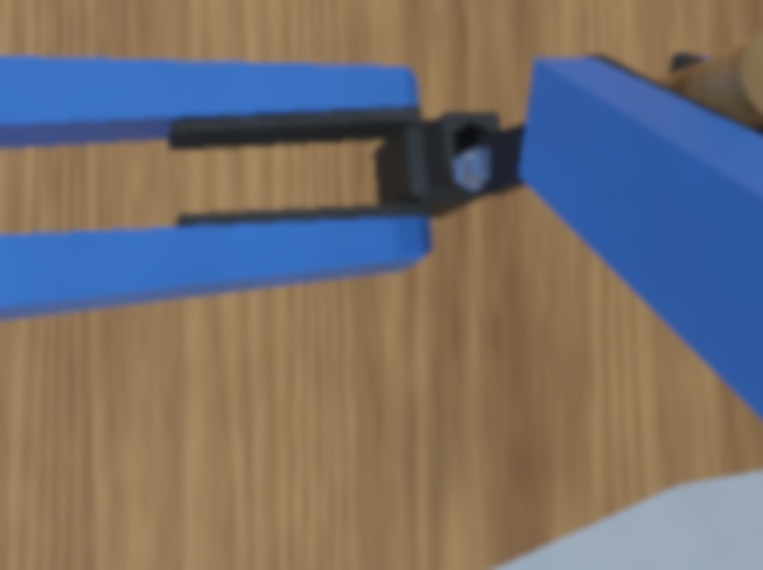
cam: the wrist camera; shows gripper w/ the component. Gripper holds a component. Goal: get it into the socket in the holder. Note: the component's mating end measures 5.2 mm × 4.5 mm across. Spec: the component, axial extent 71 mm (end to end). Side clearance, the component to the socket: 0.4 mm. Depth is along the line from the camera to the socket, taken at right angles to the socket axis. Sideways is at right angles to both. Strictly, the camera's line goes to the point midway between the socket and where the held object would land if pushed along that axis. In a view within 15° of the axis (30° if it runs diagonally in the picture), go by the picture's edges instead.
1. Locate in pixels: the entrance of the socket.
[473, 143]
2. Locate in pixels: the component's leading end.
[471, 170]
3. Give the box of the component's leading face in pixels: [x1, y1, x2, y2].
[453, 151, 489, 189]
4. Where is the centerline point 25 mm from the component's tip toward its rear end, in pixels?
[553, 145]
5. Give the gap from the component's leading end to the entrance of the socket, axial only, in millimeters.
3.3
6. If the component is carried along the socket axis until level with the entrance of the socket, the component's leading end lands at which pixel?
[461, 176]
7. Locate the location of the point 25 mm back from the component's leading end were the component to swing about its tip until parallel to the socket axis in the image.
[559, 121]
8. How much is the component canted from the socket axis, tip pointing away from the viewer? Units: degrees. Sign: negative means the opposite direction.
5
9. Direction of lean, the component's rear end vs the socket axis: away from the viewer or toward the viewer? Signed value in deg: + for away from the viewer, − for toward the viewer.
-5
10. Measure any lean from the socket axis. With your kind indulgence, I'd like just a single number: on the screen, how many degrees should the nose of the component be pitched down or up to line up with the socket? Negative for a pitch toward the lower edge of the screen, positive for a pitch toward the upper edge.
-4°
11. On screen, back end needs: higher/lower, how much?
Higher, 4°
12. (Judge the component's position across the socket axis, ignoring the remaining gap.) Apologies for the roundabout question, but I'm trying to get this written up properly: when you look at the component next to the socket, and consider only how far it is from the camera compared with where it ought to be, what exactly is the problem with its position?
It's too close to the camera
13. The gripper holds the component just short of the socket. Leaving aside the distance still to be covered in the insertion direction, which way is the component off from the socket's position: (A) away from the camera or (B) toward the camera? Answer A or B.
B
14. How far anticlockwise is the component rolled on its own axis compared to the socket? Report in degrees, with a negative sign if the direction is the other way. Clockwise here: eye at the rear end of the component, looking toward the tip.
0
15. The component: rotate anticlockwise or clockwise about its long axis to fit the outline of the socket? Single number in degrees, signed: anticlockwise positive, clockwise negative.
0
